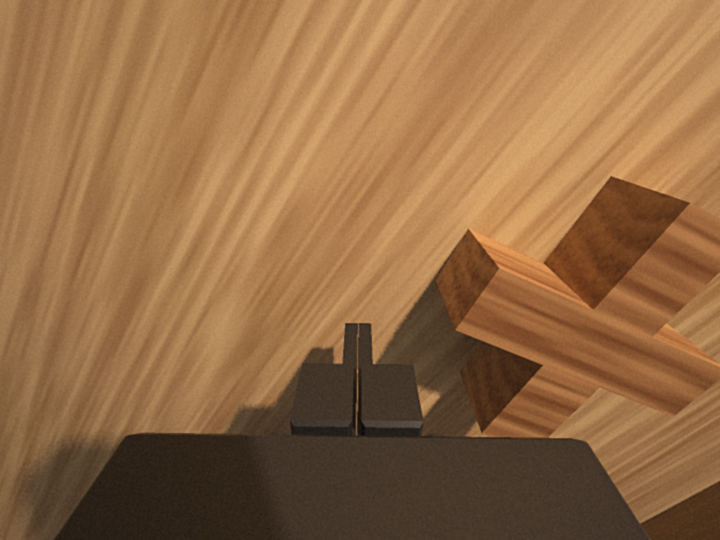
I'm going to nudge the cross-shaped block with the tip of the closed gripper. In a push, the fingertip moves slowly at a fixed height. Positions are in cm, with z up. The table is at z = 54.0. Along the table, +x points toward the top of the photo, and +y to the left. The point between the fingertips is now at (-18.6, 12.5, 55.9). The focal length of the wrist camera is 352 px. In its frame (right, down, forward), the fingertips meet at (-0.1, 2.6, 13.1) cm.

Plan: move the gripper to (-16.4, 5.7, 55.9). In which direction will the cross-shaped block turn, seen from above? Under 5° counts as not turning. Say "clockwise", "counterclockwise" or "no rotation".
clockwise

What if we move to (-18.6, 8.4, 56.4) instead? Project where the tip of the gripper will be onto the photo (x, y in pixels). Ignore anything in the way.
(473, 350)
